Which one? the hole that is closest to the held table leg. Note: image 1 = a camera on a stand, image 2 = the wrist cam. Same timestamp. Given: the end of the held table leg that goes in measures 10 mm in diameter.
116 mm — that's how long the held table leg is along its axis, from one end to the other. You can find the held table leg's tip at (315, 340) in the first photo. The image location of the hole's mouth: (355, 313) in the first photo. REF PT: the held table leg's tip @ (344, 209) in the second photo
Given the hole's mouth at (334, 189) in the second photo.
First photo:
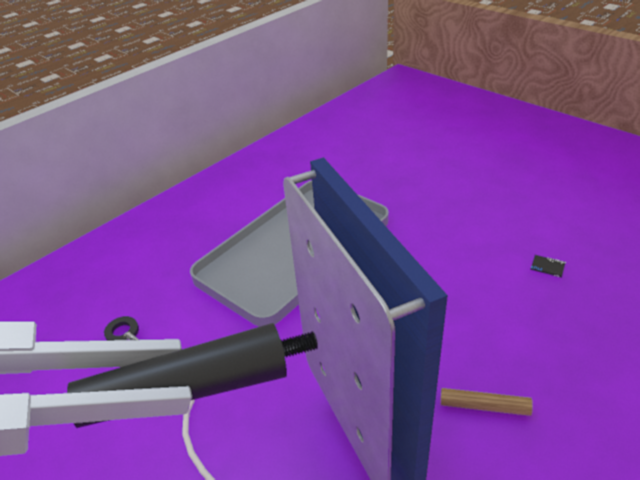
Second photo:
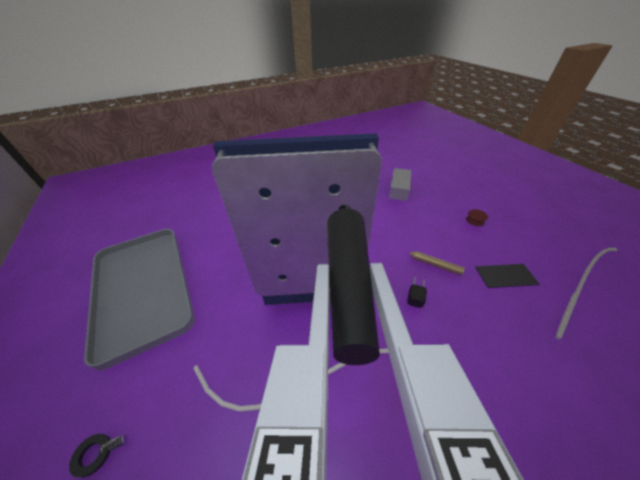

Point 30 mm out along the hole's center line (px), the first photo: (302, 333)
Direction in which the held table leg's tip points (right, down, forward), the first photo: [0.94, -0.21, 0.26]
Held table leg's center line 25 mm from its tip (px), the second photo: (346, 229)
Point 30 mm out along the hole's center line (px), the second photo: (338, 211)
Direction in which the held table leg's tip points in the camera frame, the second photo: [0.02, -0.65, 0.76]
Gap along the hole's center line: 25.4 mm
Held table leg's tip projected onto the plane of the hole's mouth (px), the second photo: (340, 191)
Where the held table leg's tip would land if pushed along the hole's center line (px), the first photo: (359, 322)
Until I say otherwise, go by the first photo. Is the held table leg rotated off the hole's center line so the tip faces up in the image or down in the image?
Down
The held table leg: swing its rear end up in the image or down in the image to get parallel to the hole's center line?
Down
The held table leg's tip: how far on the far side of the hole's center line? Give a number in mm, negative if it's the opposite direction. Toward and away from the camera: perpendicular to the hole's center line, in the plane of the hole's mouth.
-1.8
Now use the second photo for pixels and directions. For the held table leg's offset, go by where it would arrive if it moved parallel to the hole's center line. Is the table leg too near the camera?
No
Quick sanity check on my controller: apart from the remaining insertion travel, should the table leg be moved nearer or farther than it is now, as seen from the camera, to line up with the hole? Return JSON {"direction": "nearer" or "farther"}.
{"direction": "nearer"}
